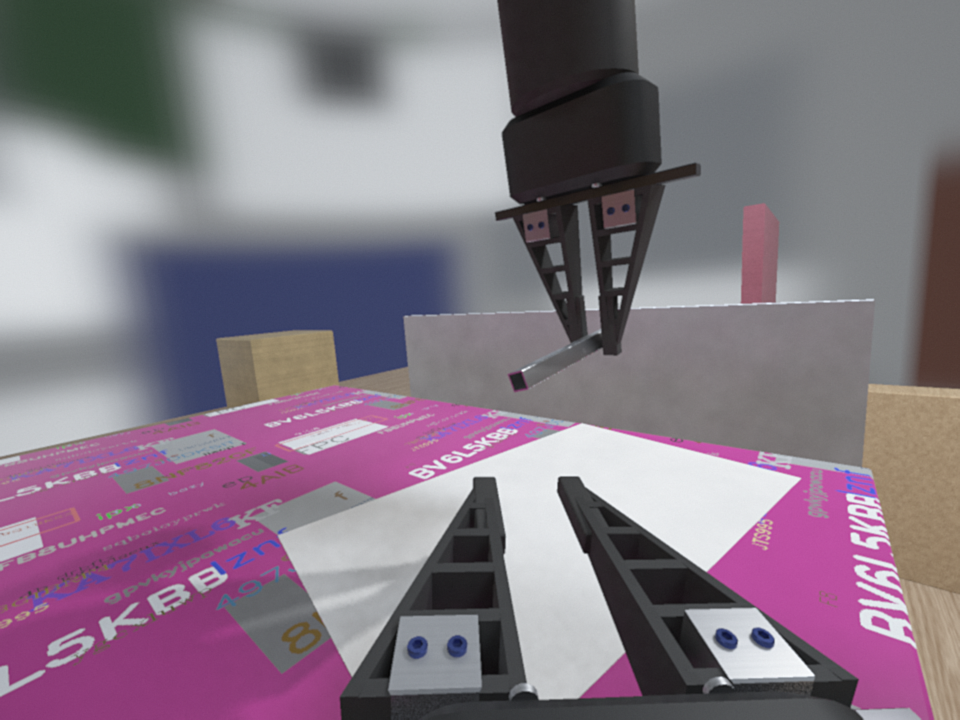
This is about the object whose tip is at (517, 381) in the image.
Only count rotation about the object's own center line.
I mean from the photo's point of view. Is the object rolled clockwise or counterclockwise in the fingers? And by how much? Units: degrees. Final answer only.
Counterclockwise, 16°
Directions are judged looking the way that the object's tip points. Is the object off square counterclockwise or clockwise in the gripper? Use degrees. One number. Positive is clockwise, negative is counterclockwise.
+16
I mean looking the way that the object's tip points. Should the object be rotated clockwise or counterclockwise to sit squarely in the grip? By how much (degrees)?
Counterclockwise, 16°
